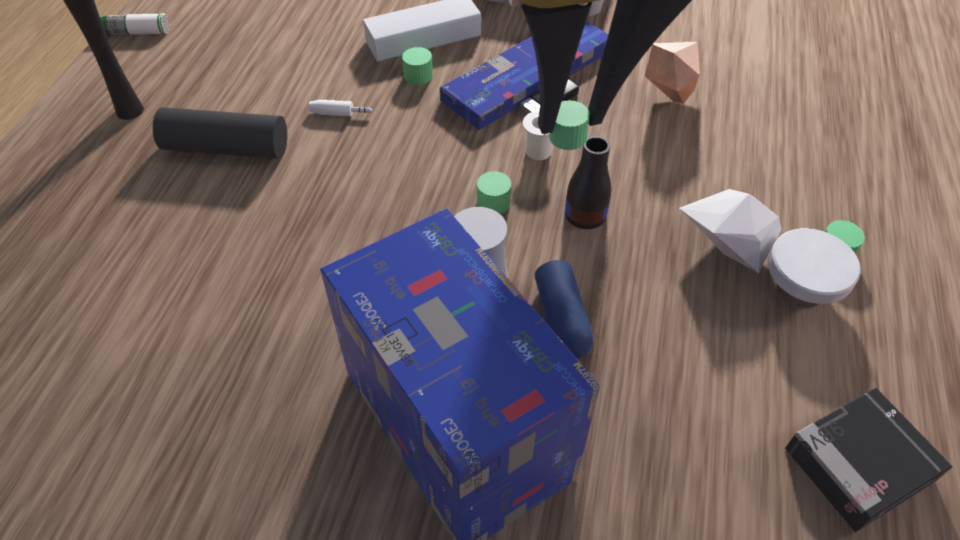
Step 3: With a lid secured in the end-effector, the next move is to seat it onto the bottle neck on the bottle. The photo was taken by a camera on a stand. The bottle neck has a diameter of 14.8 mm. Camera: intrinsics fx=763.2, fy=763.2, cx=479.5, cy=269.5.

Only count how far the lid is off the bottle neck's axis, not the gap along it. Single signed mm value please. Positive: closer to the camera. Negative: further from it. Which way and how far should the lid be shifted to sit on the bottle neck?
-4
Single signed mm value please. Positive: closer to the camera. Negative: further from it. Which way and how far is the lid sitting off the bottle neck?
4
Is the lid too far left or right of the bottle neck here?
left
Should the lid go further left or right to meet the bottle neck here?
right
